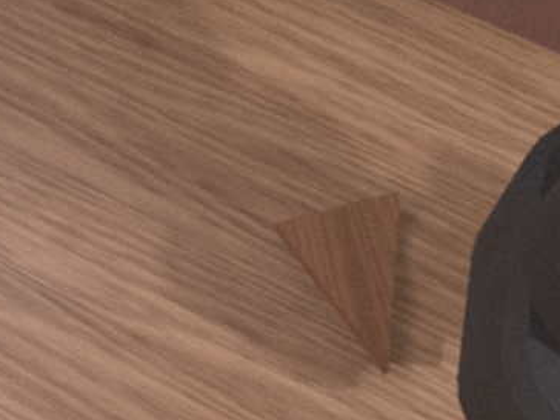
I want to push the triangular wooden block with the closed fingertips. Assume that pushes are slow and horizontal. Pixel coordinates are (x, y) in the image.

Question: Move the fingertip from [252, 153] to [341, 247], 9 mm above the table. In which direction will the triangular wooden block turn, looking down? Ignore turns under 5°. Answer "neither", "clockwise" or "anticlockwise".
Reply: neither
